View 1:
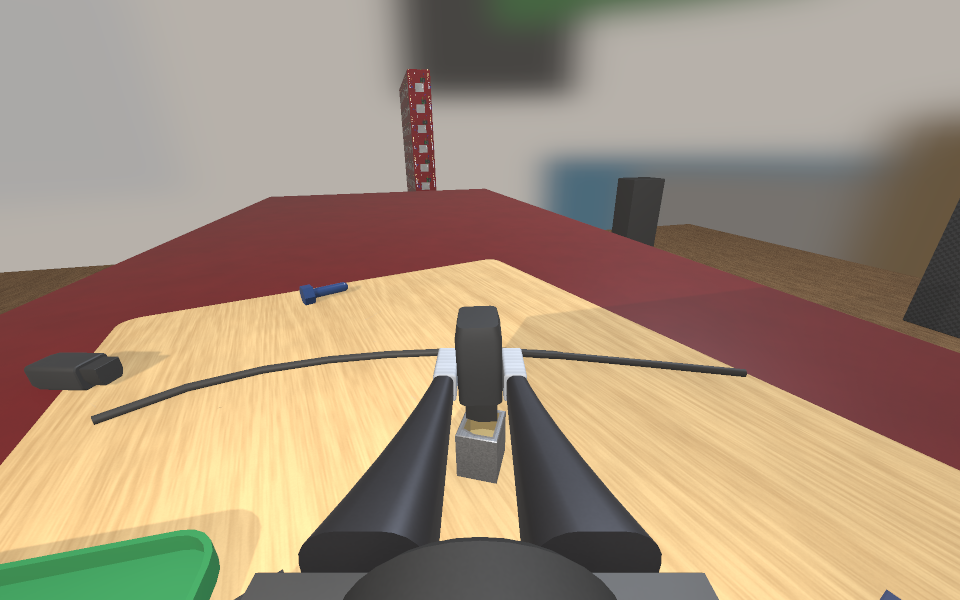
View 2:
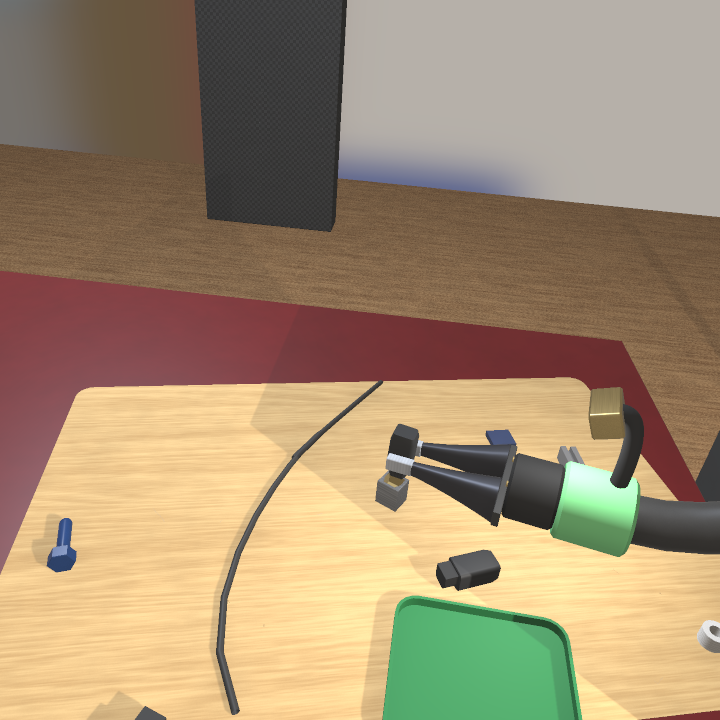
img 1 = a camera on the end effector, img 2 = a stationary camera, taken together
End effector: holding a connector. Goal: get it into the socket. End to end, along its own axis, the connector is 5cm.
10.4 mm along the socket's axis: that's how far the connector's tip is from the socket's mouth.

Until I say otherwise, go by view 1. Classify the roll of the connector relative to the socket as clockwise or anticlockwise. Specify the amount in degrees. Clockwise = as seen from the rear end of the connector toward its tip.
14° anticlockwise
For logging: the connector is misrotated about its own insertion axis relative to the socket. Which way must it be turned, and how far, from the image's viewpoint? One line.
clockwise 14 degrees
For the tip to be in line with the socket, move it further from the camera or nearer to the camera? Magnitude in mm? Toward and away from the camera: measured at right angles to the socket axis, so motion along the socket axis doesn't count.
3 mm further
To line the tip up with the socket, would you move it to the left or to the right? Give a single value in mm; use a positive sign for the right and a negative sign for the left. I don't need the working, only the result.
0
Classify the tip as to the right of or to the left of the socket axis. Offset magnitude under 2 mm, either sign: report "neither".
neither
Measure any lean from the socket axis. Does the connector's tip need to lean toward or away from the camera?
It needs to lean toward the camera.
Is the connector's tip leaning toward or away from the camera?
It's leaning away from the camera.
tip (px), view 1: [481, 409]
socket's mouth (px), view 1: [481, 422]
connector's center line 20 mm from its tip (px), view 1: [480, 374]
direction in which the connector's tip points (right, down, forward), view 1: [0.04, 0.90, 0.43]
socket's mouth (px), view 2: [393, 480]
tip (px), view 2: [397, 472]
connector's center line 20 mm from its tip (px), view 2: [401, 456]
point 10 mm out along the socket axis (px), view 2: [394, 472]
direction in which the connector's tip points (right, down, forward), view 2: [-0.11, 0.83, 0.55]
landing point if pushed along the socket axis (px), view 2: [396, 481]
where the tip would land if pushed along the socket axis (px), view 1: [481, 427]
